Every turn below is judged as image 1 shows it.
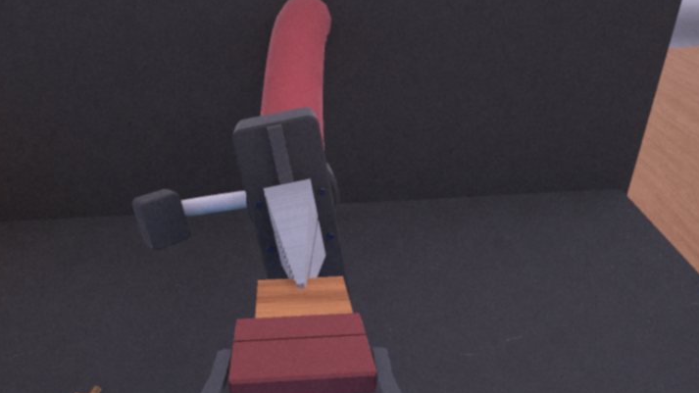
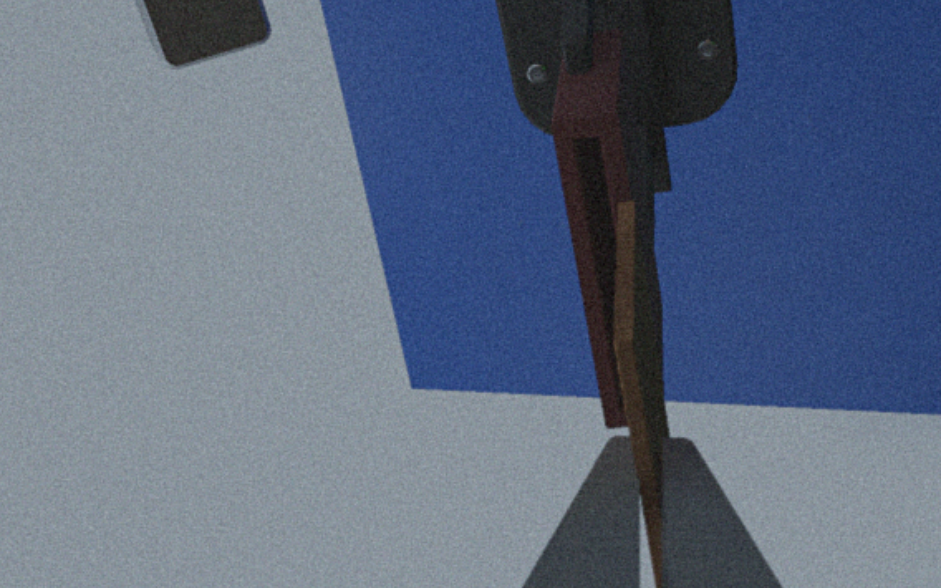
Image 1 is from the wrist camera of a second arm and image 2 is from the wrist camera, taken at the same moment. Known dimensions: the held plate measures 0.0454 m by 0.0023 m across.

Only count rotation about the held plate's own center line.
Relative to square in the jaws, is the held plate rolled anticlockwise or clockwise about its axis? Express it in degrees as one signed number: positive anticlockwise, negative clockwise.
-10

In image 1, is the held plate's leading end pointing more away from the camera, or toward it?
toward
